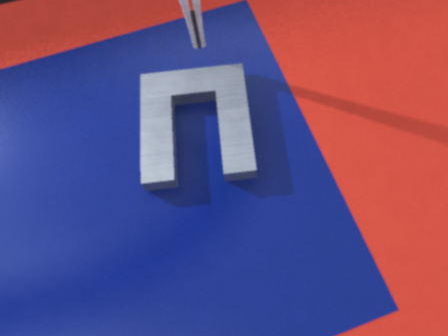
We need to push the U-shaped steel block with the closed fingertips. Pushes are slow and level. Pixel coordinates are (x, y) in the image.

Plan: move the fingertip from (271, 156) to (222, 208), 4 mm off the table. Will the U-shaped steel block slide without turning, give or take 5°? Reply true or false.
false
